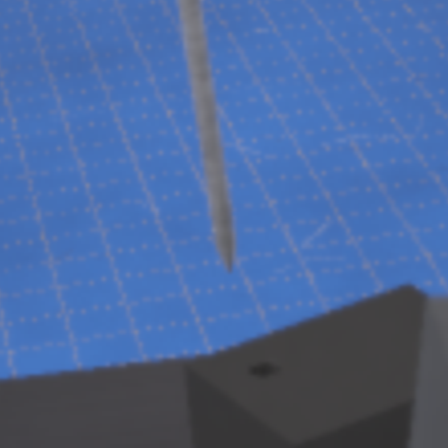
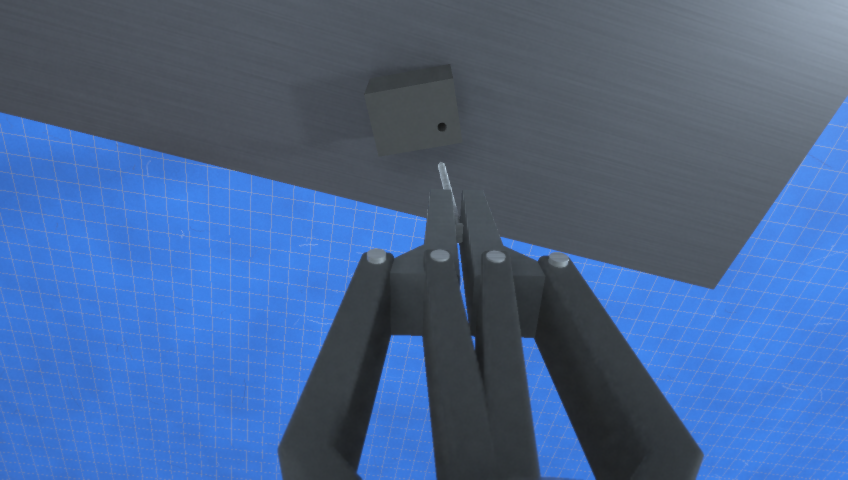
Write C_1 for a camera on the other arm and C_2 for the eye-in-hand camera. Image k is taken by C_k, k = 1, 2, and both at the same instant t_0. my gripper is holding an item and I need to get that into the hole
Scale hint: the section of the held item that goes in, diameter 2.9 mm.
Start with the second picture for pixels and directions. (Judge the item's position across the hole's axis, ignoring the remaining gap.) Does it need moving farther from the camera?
No.
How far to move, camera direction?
11.8 mm toward the camera.
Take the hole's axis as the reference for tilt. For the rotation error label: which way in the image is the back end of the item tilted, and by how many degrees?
Right, 4°
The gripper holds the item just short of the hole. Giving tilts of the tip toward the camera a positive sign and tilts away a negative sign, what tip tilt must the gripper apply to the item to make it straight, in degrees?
+2°
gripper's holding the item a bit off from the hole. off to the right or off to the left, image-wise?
to the left
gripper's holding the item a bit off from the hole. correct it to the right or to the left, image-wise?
to the right
